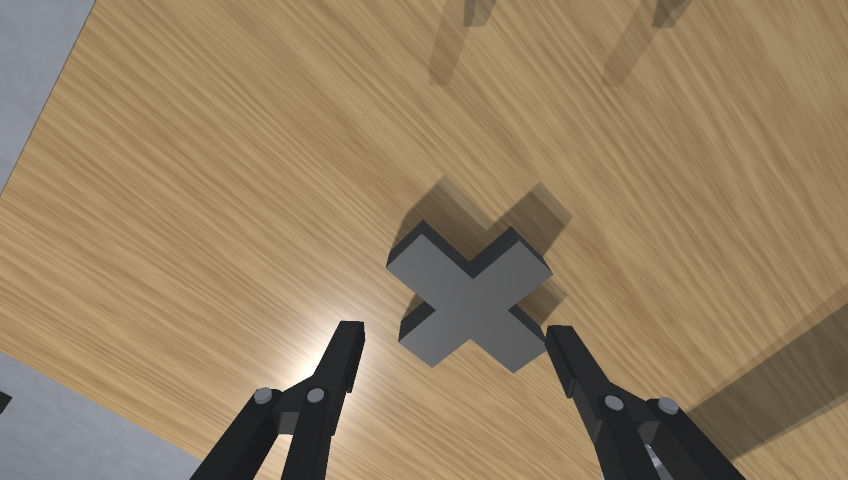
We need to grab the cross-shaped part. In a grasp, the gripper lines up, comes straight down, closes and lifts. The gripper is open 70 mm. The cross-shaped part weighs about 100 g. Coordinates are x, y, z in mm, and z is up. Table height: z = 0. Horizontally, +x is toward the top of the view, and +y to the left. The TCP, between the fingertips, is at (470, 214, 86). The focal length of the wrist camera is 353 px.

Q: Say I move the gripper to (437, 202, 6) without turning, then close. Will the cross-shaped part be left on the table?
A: No.

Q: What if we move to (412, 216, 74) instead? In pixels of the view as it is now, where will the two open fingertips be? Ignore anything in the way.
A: (374, 411) and (518, 414)

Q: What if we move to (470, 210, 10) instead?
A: (394, 247) and (513, 249)

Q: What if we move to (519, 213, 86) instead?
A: (357, 213) and (568, 216)

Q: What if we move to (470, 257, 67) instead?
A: (276, 301) and (435, 304)

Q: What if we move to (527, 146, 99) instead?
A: (578, 204) and (827, 207)

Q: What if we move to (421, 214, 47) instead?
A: (383, 357) and (511, 360)
